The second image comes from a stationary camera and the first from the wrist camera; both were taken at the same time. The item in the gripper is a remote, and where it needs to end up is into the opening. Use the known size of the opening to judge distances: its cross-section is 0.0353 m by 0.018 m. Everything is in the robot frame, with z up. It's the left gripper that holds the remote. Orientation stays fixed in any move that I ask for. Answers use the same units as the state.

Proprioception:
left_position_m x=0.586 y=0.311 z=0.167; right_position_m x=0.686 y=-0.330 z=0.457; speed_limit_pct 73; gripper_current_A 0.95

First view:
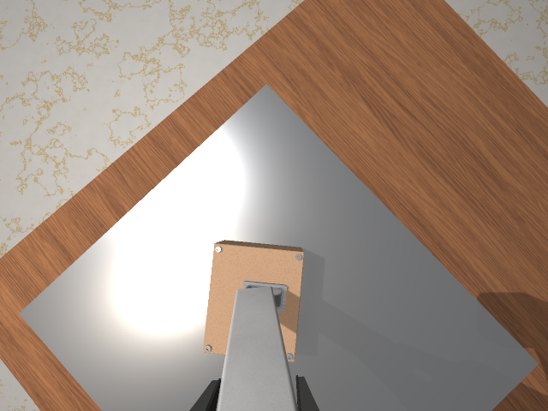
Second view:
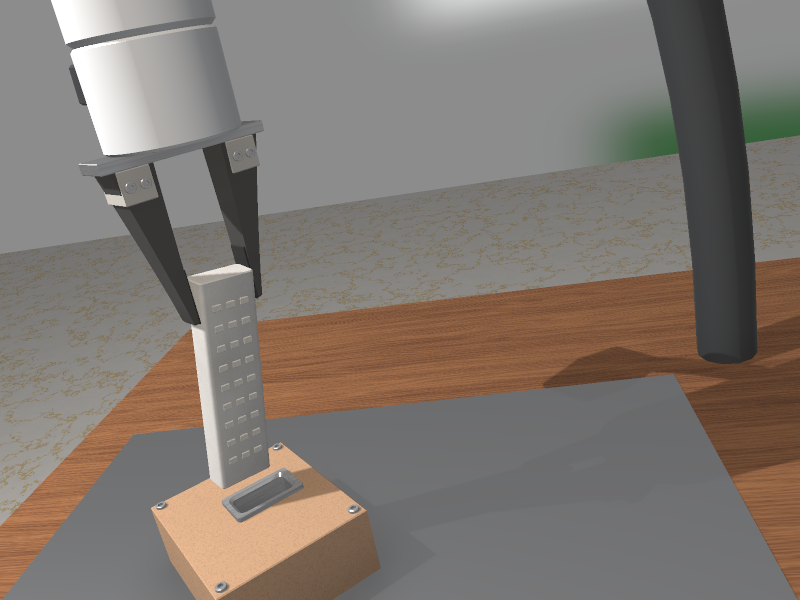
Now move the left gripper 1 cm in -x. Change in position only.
x=-0.010 y=0.000 z=0.000
